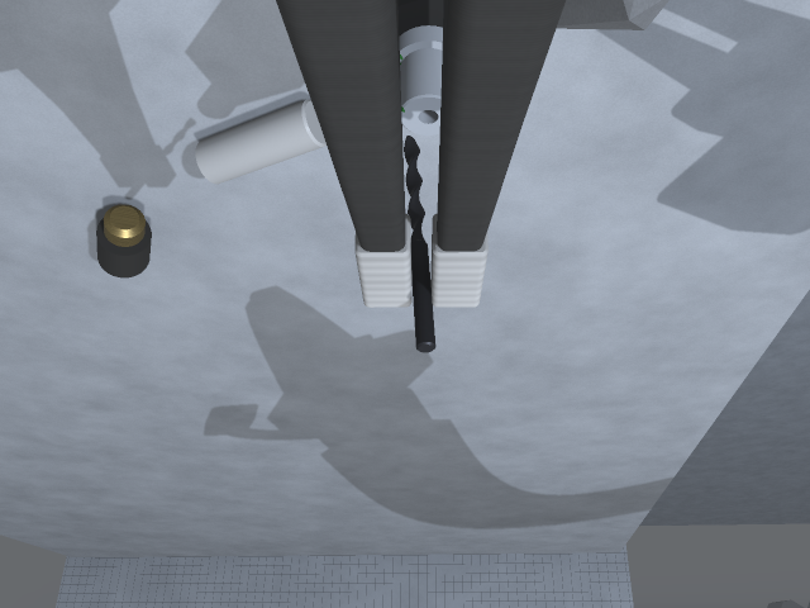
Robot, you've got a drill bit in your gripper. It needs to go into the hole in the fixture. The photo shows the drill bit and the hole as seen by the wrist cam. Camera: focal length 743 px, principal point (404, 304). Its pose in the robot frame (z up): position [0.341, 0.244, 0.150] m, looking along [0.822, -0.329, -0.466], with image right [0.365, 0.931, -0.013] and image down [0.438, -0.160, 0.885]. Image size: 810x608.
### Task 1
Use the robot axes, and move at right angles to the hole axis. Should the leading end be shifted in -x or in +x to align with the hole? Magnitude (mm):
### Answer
+x, 1.9 mm
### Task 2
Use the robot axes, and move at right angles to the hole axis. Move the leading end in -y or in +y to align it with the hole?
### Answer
+y
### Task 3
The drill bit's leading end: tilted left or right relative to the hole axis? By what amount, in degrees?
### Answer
left, 3°
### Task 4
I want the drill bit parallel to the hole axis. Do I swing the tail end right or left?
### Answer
left
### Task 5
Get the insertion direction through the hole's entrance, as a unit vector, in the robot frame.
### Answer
[0.00, 0.00, -1.00]
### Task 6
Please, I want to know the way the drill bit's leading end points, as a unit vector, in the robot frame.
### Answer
[0.08, -0.09, -0.99]
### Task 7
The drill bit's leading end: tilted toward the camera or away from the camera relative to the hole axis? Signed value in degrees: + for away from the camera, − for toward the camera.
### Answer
6
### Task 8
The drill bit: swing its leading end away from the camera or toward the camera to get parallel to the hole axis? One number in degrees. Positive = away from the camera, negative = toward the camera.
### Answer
-6
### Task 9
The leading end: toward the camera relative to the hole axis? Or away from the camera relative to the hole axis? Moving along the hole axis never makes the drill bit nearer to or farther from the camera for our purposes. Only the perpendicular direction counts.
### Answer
toward
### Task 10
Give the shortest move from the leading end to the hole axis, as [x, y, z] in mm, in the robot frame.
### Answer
[1.9, 3.1, 0.0]
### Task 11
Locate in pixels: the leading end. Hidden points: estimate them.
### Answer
(411, 140)
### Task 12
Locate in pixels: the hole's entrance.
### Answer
(428, 117)
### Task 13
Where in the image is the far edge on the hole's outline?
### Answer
(428, 123)
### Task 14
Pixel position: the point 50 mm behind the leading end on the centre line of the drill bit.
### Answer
(425, 344)
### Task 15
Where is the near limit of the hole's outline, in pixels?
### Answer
(428, 110)
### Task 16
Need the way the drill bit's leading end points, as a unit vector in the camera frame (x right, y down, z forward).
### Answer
[-0.04, -0.83, 0.56]
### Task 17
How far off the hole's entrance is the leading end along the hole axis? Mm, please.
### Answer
7.1 mm
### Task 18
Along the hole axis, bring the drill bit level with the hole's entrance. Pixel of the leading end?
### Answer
(411, 114)
